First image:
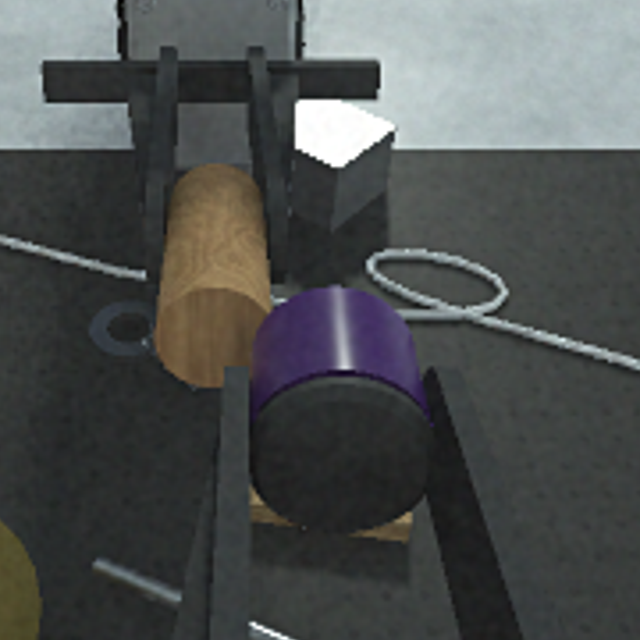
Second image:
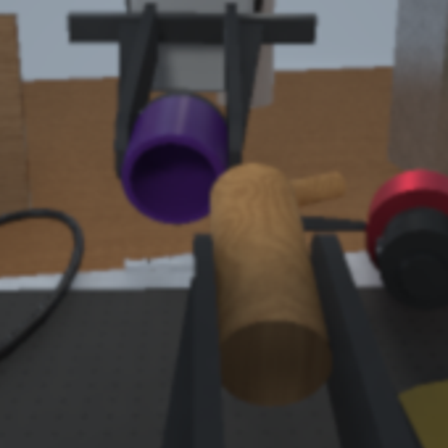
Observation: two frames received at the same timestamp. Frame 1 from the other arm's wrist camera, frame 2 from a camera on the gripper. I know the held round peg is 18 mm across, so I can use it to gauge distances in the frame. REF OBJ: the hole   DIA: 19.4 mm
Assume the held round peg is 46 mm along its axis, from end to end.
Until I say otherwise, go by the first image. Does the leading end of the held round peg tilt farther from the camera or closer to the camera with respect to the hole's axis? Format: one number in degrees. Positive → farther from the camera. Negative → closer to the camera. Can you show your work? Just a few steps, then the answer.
Leading end at [214, 339]
30 mm back along its center line: [215, 245]
If it were straight, that would be at [225, 245]
The difference has a component of 0.5 px closer to the camera
At about 4.95 px/mm, that's 0.5 / 4.95 = 0.1 mm
Its back end leans asin(0.1 / 30) = 0° that way
=> 0
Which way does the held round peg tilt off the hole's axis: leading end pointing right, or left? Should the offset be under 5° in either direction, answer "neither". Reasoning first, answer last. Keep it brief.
Leading end at [214, 339]
30 mm back along its center line: [215, 245]
If it were straight, that would be at [225, 245]
The difference has a component of 9.9 px left
At about 5.59 px/mm, that's 9.9 / 5.59 = 1.8 mm
Its back end leans asin(1.8 / 30) = 3° that way, so its leading end points right
=> neither
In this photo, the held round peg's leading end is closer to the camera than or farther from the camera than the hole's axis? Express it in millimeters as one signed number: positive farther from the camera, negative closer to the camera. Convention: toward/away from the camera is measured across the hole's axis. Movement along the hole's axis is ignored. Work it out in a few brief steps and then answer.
The first image: leading end at [214, 339], hole at [332, 355]
The second image: leading end at [252, 200], hole at [173, 181]
Let g be the gap along the axis, d the offset away from the first image's camera, and s the offset to the right in the first image
s ≈ -17.4 mm
In the first image it looks 3.7 mm out along the axis: 0.57 g - 0.82 d - 0.09 s = 3.7
In the second image it looks 0.9 mm out along the axis: 0.52 g + 0.84 d + 0.14 s = 0.9
Solving: g = 5.0 mm, d = 0.9 mm
=> 0.9
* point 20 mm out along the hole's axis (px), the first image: [326, 285]
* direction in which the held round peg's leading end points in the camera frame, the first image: [0.02, 0.45, -0.89]
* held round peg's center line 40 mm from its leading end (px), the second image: [269, 335]
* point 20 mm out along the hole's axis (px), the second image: [163, 235]
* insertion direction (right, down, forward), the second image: [0.09, -0.47, 0.88]
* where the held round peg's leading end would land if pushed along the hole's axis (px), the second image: [252, 188]
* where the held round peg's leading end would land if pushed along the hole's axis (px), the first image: [212, 357]
